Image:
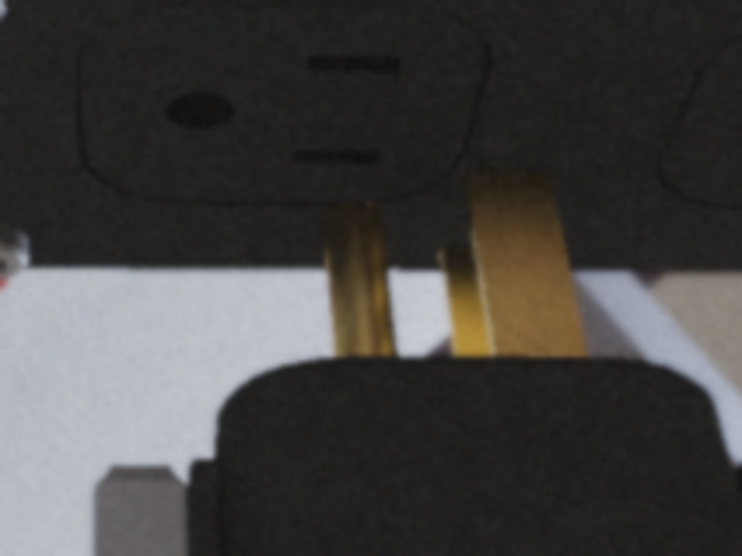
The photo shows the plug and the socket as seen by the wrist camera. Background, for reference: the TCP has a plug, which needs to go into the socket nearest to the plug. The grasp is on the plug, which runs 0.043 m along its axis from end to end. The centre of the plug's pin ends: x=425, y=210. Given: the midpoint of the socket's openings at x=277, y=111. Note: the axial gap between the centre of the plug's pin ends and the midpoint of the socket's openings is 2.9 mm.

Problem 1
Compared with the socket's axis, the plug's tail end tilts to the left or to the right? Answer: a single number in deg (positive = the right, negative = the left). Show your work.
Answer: Tip at x=425, y=210
20 mm back along its center line: x=465, y=490
If it were straight, that would be at x=468, y=486
The difference has a component of 2.8 px to the left
At about 14.77 px/mm, that's 2.8 / 14.77 = 0.2 mm
Its tail end leans asin(0.2 / 20) = 1° that way, so its tip points to the right
Answer: -1
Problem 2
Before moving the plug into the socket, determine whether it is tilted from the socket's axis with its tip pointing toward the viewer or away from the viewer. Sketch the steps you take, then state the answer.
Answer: If it were straight, the plug would be seen about 62° from end-on
It's seen about 65° from end-on
Its tail end leans 65 - 62 = 3° away from the viewer, so its tip points toward the viewer
Answer: Toward
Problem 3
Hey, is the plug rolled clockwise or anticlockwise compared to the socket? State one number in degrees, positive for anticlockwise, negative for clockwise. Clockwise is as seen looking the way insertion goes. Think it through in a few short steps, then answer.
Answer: Across its tip, its midline runs from x=321, y=210 to x=529, y=210
Matched to the socket, that would run from x=322, y=209 to x=529, y=211
So it's rolled about 1° anticlockwise
Answer: 1
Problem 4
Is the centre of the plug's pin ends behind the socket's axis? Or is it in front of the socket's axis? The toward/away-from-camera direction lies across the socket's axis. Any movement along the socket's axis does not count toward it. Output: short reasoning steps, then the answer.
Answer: Tip at x=425, y=210, socket at x=277, y=111
Gap along the axis ≈ 2.9 mm
Pushed straight in, it lands at x=420, y=177
Its miss has a component of 76.7 px away from the viewer
Scale that way ≈ 6.81 px/mm
Offset = 76.7 / 6.81 = 11.3 mm
Answer: Behind
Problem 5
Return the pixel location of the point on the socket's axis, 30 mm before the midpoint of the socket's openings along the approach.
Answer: x=311, y=555
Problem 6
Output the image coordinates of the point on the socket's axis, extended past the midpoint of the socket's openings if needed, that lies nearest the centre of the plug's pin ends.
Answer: x=280, y=145
